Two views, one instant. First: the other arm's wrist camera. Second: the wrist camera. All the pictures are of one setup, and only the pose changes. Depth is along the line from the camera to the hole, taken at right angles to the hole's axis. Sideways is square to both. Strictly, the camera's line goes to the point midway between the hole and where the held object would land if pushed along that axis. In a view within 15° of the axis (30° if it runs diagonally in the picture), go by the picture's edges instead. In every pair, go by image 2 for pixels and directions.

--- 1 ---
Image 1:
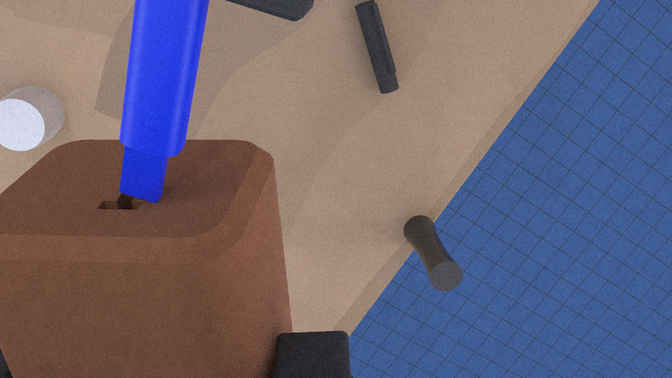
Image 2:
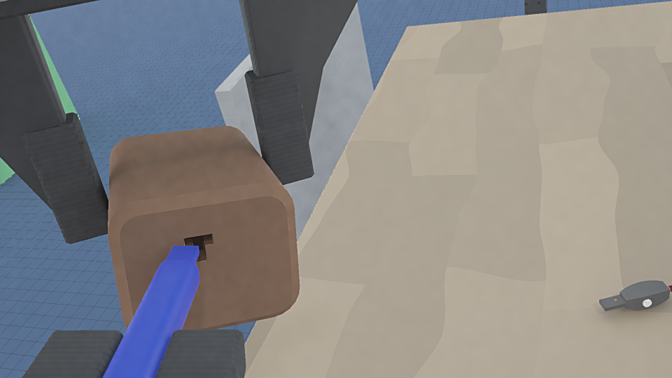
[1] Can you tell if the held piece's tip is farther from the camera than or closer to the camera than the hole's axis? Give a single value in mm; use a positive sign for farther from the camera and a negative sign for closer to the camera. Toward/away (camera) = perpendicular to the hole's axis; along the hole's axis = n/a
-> 0.4
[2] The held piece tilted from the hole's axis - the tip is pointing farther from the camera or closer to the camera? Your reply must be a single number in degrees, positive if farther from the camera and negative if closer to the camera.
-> 0
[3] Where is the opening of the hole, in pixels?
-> [199, 248]
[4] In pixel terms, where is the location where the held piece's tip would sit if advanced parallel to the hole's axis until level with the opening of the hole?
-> [186, 254]

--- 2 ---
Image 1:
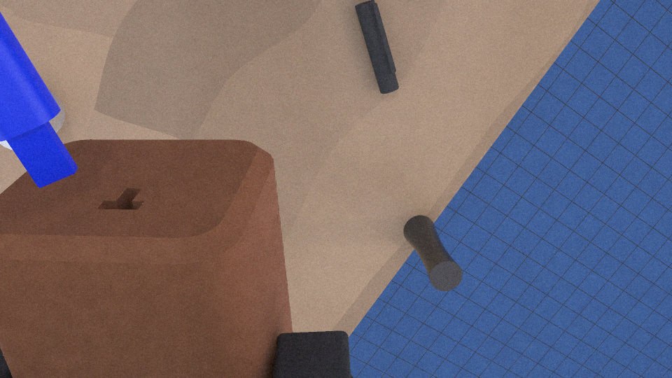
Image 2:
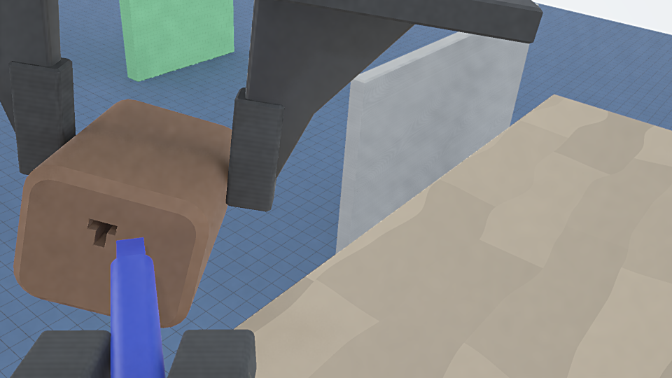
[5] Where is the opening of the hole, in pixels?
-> [100, 234]
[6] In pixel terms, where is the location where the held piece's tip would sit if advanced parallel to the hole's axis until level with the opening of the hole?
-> [137, 239]

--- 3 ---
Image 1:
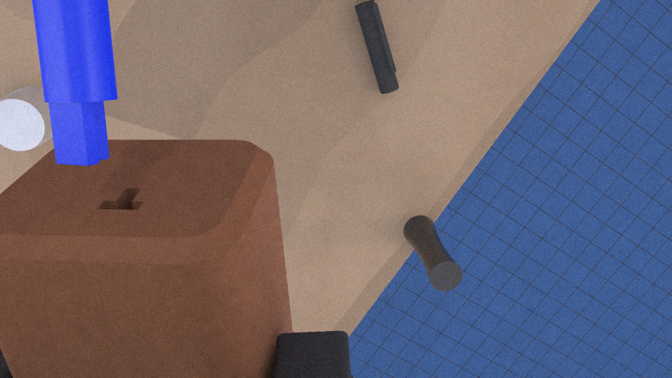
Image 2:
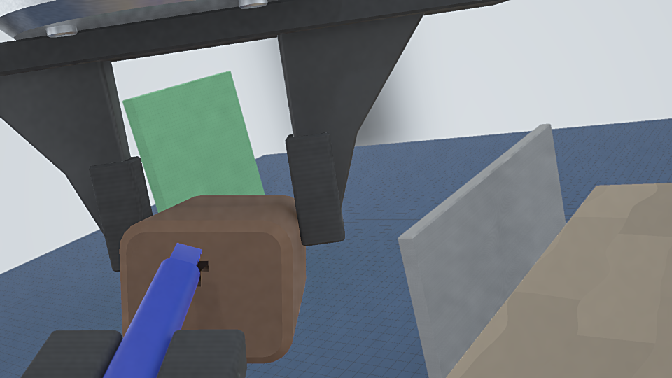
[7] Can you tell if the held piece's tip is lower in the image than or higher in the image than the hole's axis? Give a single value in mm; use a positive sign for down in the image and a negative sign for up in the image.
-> -4.8
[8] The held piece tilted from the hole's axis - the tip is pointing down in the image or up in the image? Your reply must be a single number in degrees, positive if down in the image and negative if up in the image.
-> -17
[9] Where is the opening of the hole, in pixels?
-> [195, 274]
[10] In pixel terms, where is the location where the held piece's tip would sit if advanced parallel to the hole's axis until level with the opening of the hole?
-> [196, 248]

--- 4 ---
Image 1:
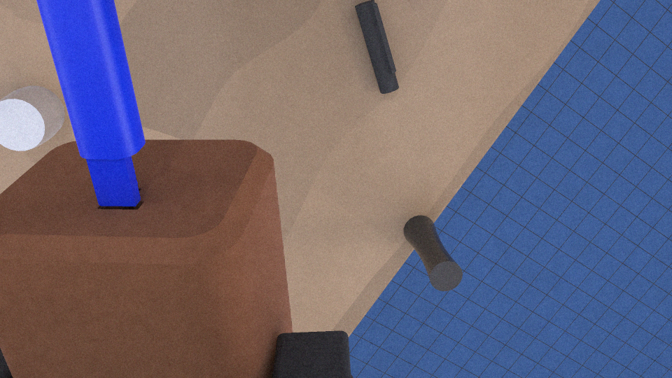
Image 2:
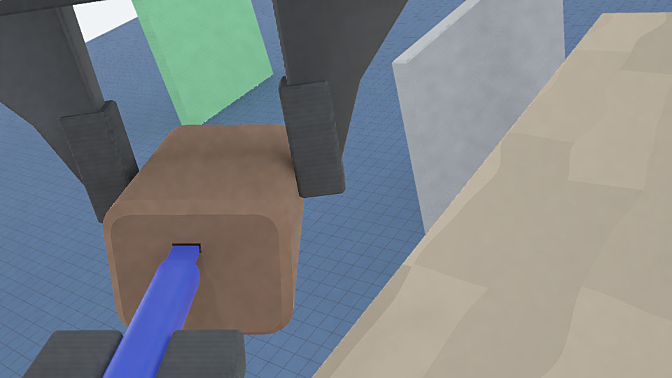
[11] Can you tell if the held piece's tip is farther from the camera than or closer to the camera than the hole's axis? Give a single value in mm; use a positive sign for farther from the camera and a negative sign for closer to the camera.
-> 0.0
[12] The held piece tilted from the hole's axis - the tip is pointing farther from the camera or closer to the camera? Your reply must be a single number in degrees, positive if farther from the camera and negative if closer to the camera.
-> 0
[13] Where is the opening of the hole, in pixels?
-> [187, 256]
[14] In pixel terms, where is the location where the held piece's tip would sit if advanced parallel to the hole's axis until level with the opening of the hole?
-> [187, 256]
